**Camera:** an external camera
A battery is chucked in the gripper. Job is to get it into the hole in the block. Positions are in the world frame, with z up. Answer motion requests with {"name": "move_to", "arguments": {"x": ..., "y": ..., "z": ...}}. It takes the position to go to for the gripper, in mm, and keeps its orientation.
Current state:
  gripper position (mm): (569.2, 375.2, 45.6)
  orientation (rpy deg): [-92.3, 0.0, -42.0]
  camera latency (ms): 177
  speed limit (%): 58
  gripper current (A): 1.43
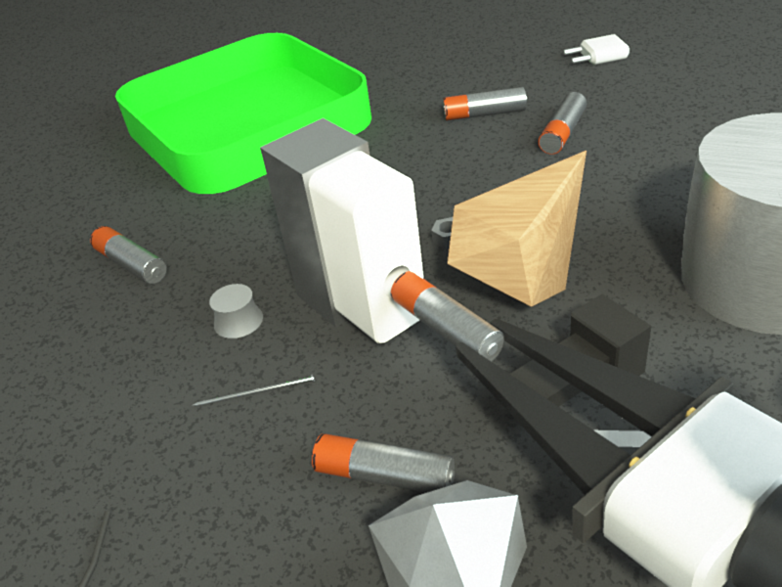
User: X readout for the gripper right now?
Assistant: 569.2 mm
